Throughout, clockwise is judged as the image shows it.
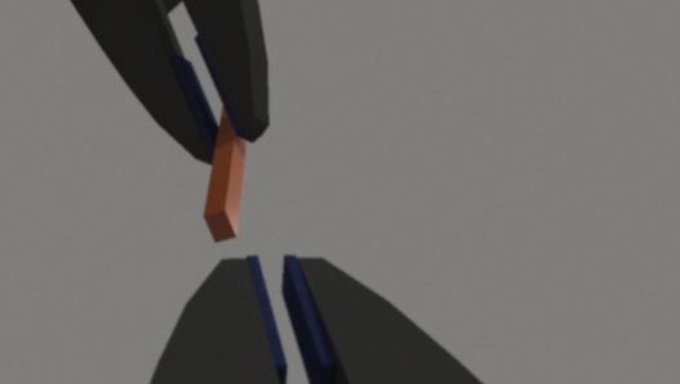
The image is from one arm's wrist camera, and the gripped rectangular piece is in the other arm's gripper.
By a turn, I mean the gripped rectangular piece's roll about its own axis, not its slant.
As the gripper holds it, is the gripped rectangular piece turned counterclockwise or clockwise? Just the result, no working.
Clockwise
